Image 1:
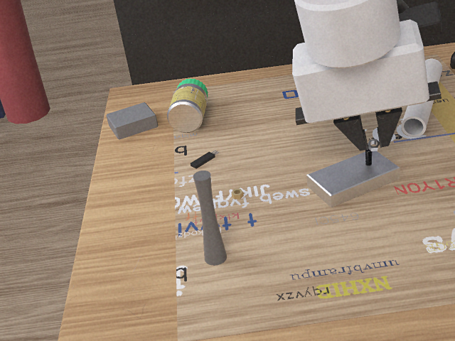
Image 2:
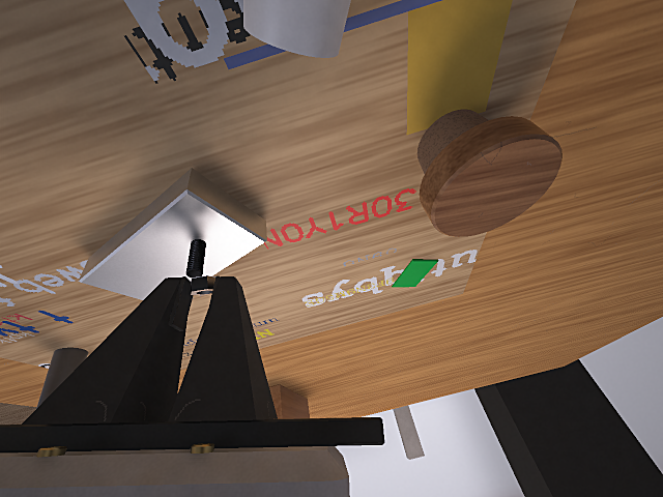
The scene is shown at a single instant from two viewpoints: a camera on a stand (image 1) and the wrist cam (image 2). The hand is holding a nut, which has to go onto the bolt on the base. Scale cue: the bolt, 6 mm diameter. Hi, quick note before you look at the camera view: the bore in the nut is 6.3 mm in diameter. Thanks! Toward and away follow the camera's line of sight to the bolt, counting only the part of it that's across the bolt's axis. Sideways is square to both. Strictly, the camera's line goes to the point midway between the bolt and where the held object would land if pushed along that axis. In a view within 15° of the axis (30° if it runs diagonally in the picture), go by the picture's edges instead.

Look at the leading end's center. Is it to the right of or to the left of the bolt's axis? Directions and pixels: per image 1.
right

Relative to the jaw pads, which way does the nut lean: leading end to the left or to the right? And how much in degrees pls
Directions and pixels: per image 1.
Unclear from this view: probably between 35° left and 5° right. I'd look again from closer, or from another side.

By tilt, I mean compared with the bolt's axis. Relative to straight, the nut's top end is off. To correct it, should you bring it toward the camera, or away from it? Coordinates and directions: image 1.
away

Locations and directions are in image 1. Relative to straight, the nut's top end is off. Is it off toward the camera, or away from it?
toward

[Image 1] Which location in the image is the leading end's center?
[373, 147]

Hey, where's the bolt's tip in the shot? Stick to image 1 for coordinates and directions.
[368, 149]

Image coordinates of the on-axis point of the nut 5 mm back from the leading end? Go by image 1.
[373, 143]

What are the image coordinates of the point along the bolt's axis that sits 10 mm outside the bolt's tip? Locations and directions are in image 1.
[368, 140]

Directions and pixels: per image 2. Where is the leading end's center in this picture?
[205, 279]

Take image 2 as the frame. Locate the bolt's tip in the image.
[194, 274]

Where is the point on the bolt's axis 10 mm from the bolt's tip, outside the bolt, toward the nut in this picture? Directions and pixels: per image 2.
[191, 297]

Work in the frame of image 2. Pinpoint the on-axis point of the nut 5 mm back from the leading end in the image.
[205, 292]

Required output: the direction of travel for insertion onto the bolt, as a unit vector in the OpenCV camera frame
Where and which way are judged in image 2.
[-0.19, -0.77, 0.61]

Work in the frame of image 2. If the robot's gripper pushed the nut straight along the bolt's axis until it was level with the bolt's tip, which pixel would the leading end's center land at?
[206, 272]

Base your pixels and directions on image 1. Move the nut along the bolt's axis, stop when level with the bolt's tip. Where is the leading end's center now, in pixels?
[373, 149]

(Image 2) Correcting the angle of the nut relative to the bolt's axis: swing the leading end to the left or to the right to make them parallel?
right

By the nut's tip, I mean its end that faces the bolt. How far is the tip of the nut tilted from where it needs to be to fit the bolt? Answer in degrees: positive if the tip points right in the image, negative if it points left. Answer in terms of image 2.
-7°
